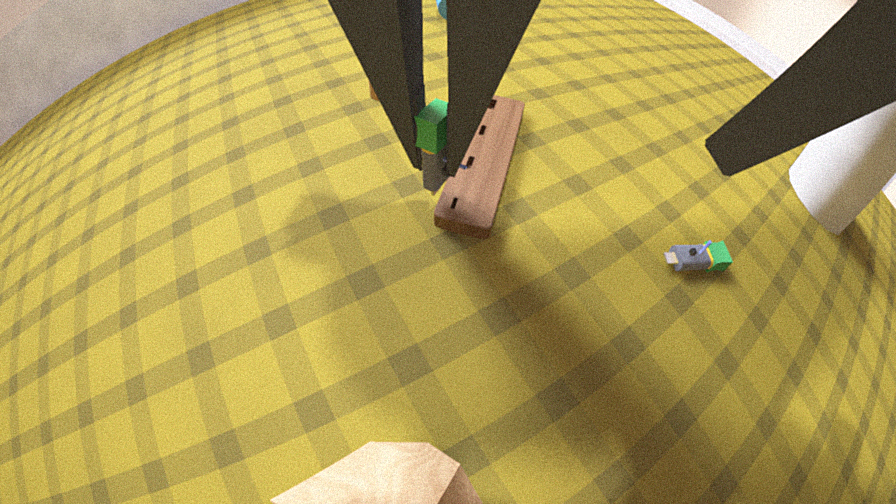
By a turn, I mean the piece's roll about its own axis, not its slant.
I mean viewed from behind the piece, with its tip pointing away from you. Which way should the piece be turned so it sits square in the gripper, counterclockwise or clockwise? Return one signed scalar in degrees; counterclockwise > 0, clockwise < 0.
15
